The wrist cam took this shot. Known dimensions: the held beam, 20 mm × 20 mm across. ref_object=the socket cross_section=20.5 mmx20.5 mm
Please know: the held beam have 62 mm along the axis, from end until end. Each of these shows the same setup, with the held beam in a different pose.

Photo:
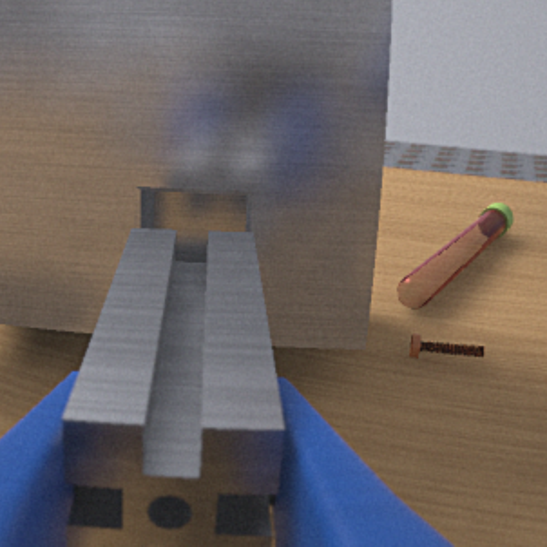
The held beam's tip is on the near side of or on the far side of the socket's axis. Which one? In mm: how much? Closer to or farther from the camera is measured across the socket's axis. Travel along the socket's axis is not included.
Far side, 0.2 mm
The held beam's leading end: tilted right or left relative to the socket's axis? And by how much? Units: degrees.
Left, 3.7°

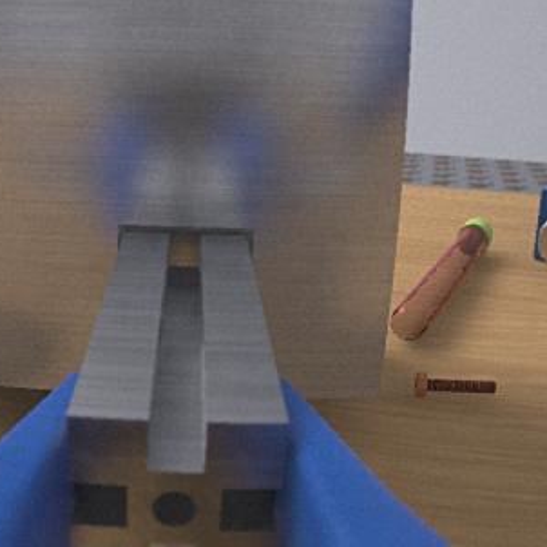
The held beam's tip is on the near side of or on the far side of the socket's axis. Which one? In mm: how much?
0.0 mm
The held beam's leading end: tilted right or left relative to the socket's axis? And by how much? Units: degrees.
Right, 0.1°

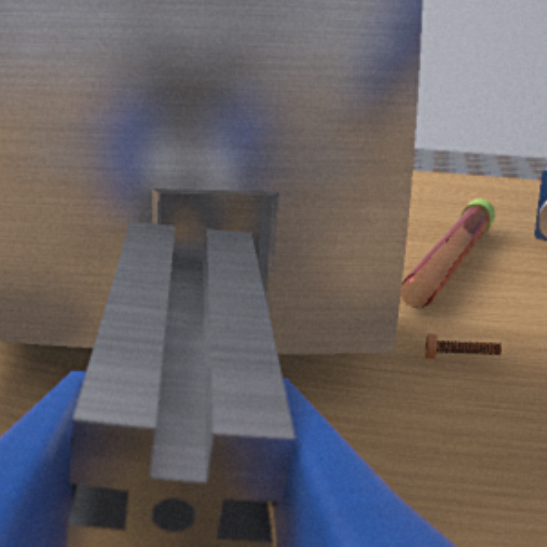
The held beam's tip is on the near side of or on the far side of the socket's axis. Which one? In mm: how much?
Far side, 2.1 mm
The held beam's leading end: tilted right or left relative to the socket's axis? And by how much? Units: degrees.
Right, 0.5°

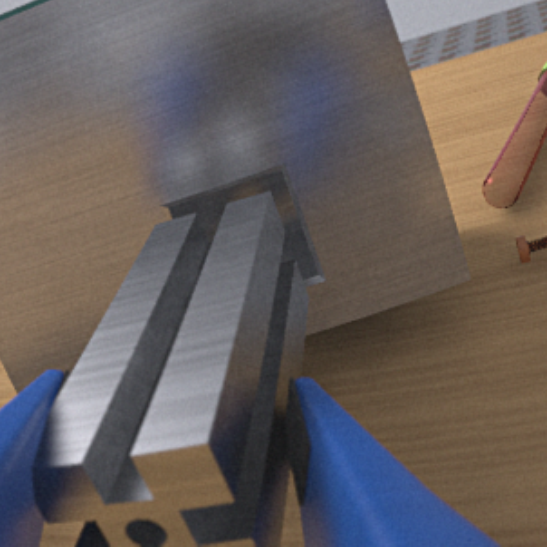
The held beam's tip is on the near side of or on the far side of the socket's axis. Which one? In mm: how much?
Far side, 1.0 mm
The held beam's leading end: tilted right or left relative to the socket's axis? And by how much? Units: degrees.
Right, 5.0°

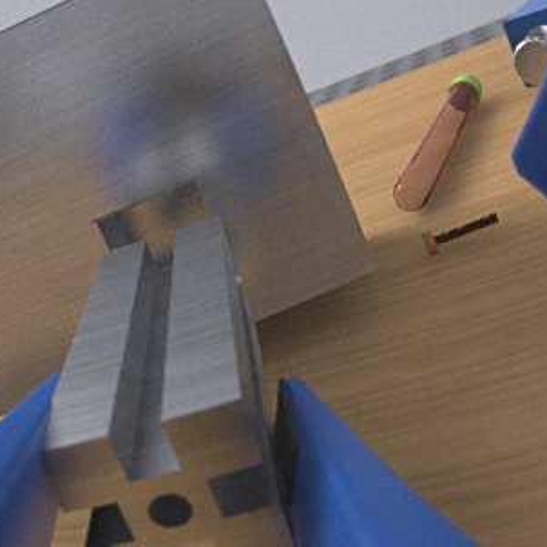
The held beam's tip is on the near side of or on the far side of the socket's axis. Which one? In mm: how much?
Far side, 0.5 mm
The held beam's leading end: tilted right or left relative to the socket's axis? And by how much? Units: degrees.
Left, 0.2°

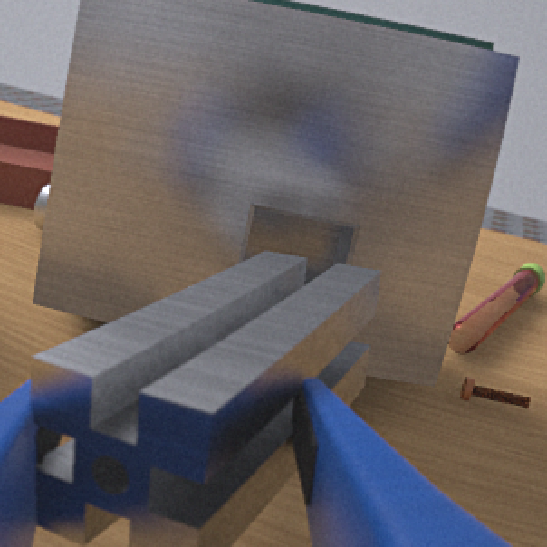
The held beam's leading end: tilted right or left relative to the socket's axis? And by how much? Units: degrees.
Right, 20.1°

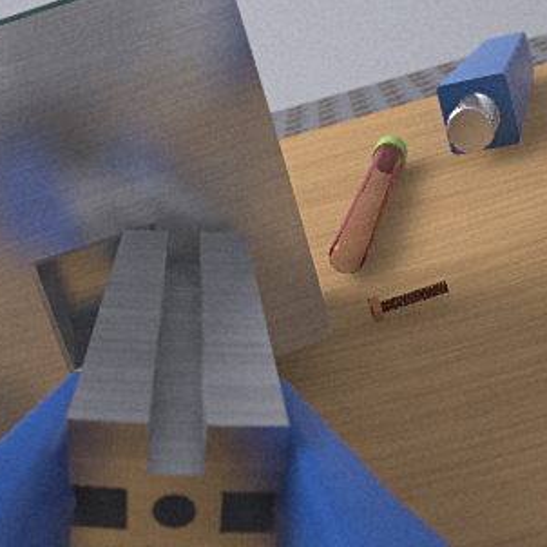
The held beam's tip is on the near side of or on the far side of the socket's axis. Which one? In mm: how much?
0.0 mm
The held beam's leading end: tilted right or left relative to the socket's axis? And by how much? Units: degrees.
Right, 9.0°

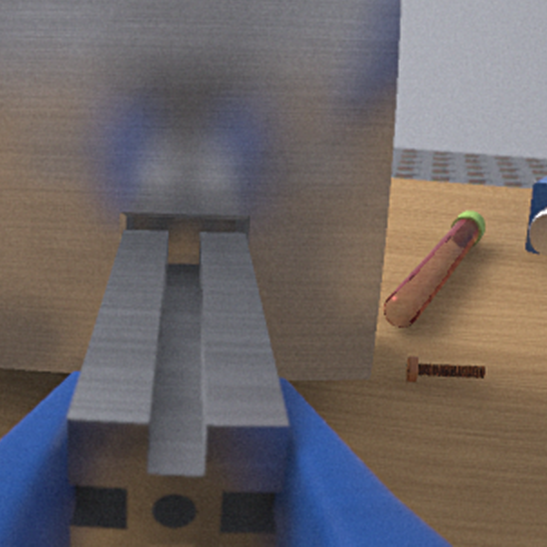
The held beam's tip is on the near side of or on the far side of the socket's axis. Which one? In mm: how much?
0.0 mm
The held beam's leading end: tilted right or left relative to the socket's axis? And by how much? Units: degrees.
0.0°
